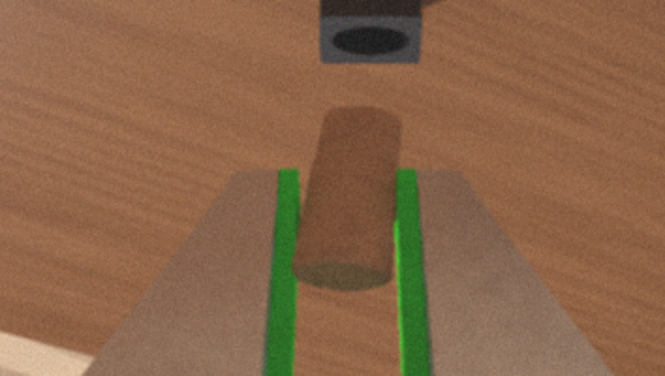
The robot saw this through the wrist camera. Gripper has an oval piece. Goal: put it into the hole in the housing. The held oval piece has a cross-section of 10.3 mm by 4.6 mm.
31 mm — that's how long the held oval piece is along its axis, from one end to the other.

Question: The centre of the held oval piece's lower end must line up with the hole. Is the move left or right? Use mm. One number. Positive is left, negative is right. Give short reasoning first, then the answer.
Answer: Tip at [361, 119], hole at [370, 41]
Gap along the axis ≈ 14.9 mm
Pushed straight in, it lands at [360, 44]
Its miss has a component of 9.9 px left
Scale that way ≈ 7.28 px/mm
Offset = 9.9 / 7.28 = 1.4 mm
Final answer: -1.4
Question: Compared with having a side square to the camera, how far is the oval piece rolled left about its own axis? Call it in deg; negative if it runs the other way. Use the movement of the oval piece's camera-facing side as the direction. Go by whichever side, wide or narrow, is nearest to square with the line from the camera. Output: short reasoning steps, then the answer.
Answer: Across its tip, its midline runs from [325, 118] to [397, 121]
Square to the camera, that would run from [326, 115] to [397, 124]
So it's rolled about 6° left
Final answer: 6
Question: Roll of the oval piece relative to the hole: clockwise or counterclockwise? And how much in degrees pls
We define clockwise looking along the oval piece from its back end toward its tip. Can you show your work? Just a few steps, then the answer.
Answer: Across its tip, its midline runs from [325, 118] to [397, 121]
Matched to the hole, that would run from [325, 118] to [397, 121]
So it's rolled about 0°
Final answer: 0°
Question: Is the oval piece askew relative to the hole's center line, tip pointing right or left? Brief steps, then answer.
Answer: Tip at [361, 119]
30 mm back along its center line: [341, 270]
If it were straight, that would be at [364, 317]
The difference has a component of 21.1 px left
At about 9.65 px/mm, that's 21.1 / 9.65 = 2.2 mm
Its back end leans asin(2.2 / 30) = 4° that way, so its tip points right
Final answer: Right
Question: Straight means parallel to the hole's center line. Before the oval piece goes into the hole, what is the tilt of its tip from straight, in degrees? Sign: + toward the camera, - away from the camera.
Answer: -13°
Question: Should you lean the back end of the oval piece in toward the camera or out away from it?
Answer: away
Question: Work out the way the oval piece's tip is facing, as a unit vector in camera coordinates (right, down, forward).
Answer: [0.08, -0.55, 0.83]
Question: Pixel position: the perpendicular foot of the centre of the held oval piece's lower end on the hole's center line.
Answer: [372, 116]
